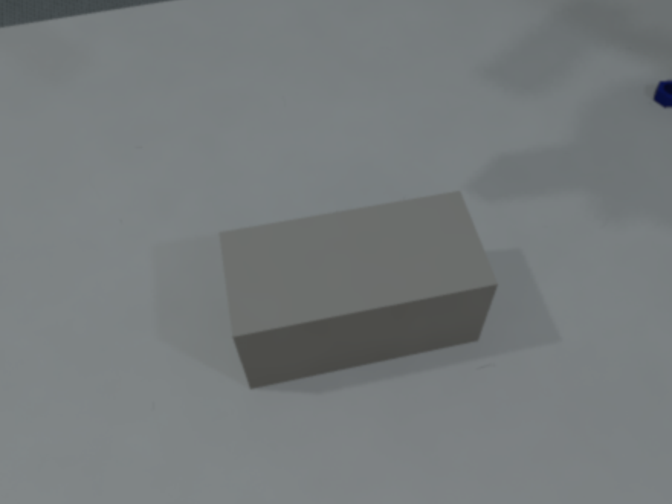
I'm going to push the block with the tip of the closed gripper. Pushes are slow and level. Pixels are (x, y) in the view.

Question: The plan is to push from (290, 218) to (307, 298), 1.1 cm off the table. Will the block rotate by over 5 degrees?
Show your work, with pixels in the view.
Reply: In the view, it goes mostly down.
The center of mass is at (355, 289). Projected to the push's height, it's at (355, 305).
The push's line passes left of the center of mass.
Pushing down, left of the center of mass, turns it counterclockwise.
Answer: Yes.
